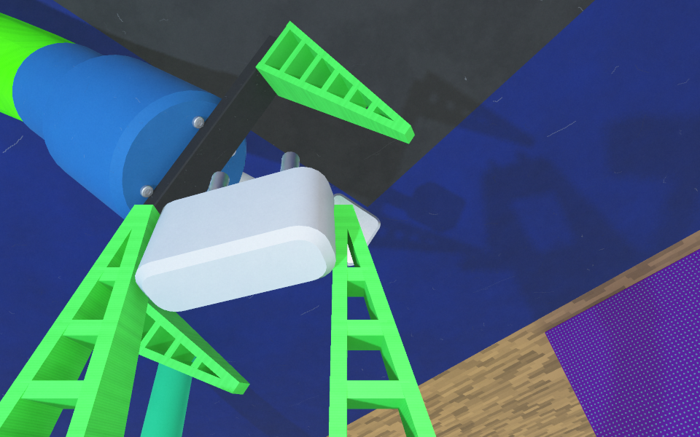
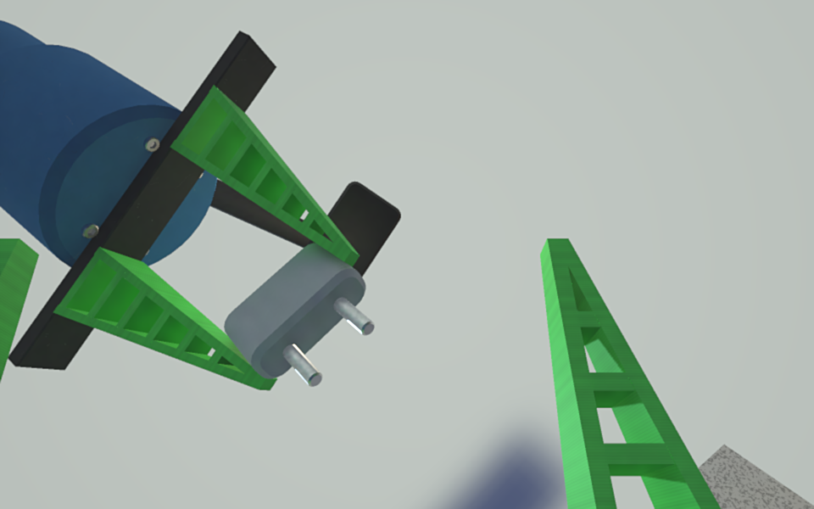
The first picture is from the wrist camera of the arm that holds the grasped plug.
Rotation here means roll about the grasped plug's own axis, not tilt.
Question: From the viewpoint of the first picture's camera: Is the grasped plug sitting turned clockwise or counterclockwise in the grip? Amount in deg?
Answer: counterclockwise, 16°

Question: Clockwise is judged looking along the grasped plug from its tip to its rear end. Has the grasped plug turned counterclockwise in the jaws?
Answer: no

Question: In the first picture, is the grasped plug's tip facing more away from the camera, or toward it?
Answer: away
